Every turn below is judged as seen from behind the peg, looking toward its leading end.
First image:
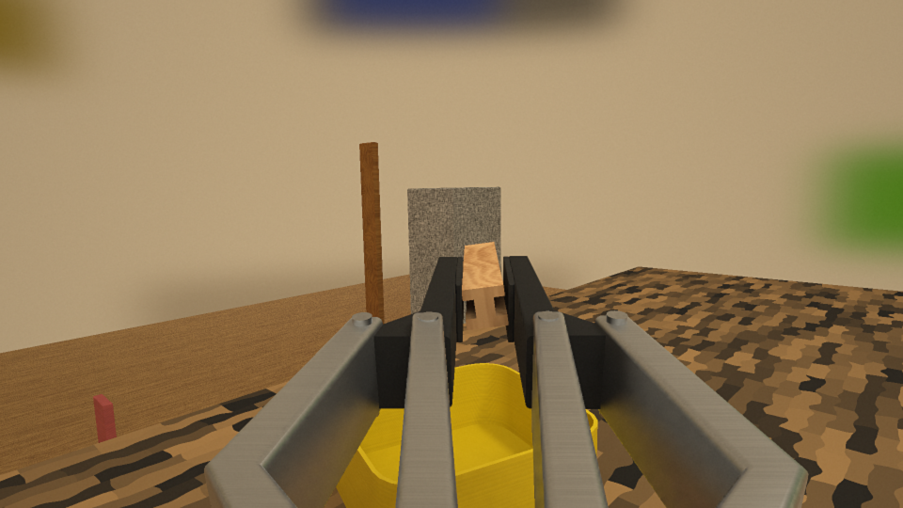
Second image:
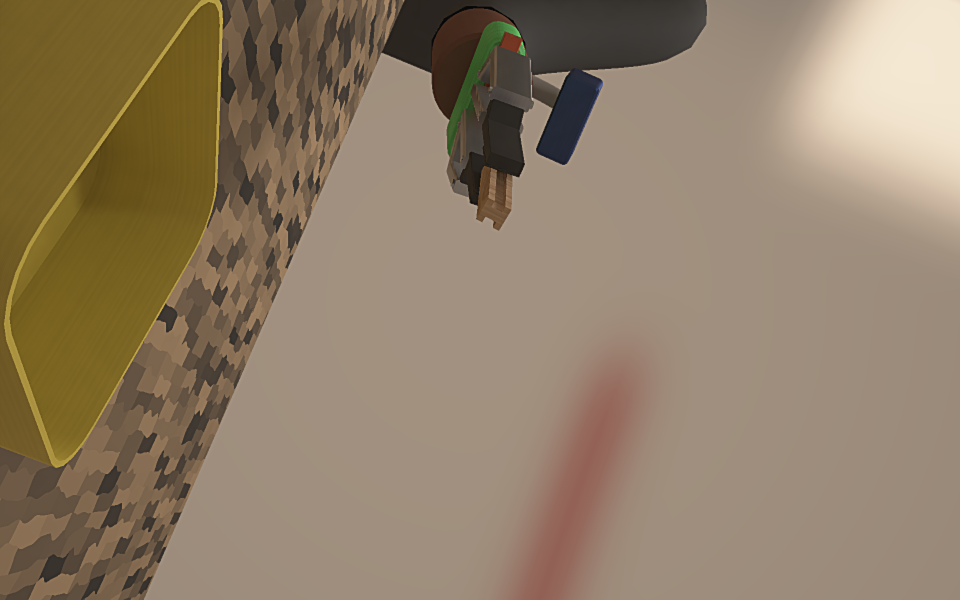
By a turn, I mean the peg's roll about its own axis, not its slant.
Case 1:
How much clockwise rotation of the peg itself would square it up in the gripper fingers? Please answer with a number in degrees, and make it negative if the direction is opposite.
+7.1
